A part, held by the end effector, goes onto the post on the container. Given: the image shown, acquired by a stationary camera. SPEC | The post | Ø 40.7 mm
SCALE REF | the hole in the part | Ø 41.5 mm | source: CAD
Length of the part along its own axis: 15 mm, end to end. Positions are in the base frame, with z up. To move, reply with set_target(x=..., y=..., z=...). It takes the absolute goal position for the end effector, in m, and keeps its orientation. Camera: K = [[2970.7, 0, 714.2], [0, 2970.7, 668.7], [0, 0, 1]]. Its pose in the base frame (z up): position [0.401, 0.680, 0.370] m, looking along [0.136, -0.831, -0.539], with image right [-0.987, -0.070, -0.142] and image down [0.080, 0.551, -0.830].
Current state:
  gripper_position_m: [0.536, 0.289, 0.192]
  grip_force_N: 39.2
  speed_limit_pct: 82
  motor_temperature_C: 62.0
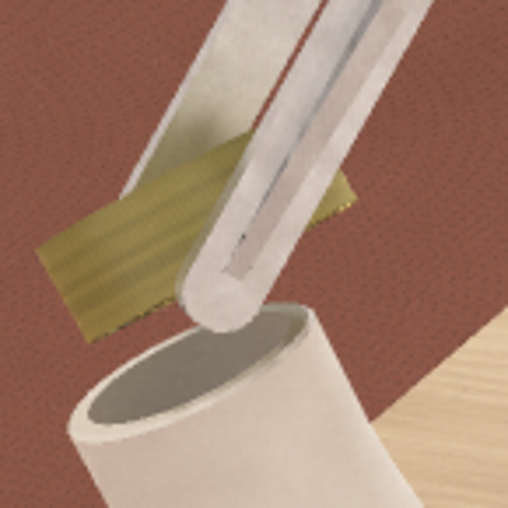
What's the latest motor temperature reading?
62.0 C

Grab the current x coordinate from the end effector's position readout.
0.536 m
